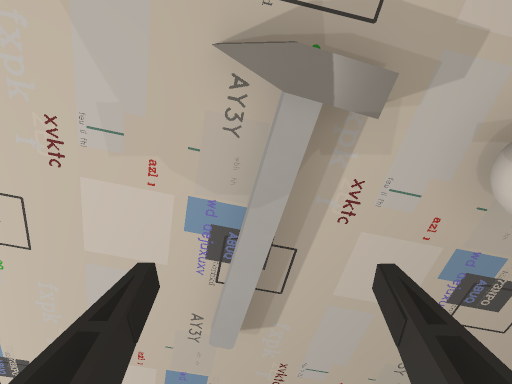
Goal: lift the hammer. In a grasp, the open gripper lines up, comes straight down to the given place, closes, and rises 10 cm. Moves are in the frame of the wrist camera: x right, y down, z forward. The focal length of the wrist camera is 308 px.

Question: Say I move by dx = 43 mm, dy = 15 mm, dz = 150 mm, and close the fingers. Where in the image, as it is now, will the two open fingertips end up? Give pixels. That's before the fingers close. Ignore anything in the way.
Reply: [267, 243] and [355, 244]

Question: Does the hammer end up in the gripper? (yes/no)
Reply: no
